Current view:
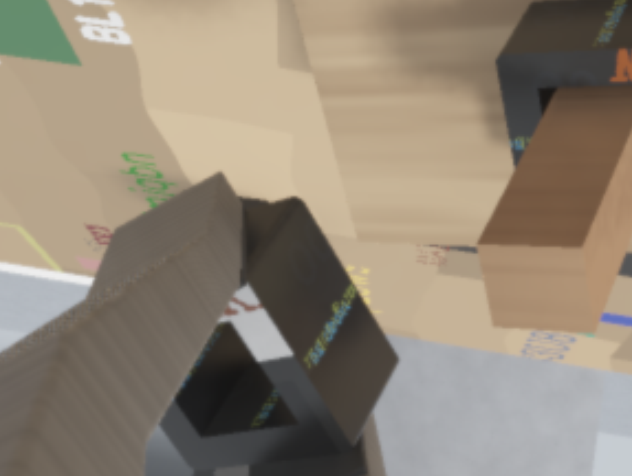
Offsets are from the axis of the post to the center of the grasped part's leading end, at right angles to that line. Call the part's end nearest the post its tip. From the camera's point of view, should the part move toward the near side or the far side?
Toward the near side.
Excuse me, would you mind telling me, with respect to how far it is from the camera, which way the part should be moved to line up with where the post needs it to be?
Nearer the camera
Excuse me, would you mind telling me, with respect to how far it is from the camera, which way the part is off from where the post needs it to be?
Too far from the camera
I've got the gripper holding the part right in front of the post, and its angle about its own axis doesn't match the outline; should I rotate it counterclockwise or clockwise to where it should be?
Rotate it 16.6° clockwise.
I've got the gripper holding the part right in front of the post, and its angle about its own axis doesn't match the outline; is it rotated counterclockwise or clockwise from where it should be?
It's rotated 16.6° counterclockwise from where it should be.
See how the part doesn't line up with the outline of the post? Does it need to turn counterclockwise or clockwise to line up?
clockwise
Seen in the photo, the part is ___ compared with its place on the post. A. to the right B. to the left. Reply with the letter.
B
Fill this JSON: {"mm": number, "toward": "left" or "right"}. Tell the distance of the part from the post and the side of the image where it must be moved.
{"mm": 30, "toward": "right"}
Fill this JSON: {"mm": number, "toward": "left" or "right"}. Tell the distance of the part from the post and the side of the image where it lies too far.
{"mm": 30, "toward": "left"}
